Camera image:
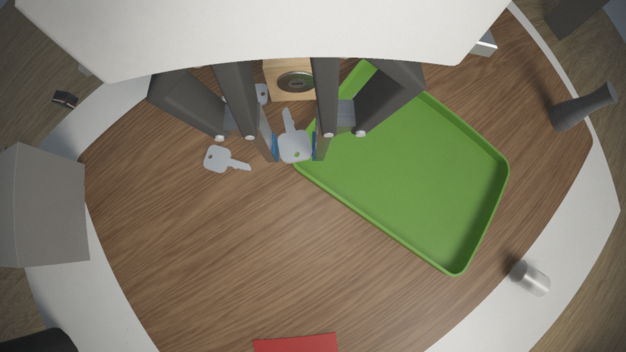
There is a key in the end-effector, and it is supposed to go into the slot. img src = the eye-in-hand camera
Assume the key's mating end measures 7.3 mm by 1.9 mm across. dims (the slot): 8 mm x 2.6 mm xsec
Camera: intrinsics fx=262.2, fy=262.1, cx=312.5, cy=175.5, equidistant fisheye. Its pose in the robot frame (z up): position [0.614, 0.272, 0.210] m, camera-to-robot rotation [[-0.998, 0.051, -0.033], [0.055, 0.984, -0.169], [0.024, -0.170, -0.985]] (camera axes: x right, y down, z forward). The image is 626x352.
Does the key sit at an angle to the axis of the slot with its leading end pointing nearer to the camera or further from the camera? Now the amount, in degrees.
further, 8°
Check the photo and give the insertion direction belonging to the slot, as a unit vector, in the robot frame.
[0.00, -1.00, 0.00]
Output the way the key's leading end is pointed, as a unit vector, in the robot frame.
[0.17, -0.98, -0.14]
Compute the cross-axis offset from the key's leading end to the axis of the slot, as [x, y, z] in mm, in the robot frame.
[-8.8, 0.0, 2.7]
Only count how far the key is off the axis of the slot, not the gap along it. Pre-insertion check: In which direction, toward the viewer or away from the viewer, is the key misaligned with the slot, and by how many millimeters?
Away from the viewer, 3.0 mm
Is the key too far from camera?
Yes
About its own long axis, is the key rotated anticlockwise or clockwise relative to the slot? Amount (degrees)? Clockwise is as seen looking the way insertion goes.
Can't tell exactly from this view: somewhere between 18° clockwise and 29° anticlockwise. I'd look again from closer, or from another side.
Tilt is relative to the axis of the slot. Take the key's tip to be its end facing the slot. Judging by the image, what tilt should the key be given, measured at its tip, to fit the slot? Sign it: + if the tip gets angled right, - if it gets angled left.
9°
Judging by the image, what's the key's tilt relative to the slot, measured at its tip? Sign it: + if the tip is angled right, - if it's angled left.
-9°
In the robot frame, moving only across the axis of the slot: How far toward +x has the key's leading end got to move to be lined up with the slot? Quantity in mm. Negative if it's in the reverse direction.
-8.8
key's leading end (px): (286, 108)
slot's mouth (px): (297, 83)
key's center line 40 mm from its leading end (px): (297, 157)
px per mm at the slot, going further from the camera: 0.7
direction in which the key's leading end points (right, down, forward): [-0.23, -0.93, 0.29]
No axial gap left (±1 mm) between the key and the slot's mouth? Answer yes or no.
no
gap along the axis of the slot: 18.6 mm
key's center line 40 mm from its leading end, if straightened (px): (287, 161)
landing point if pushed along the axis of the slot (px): (285, 86)
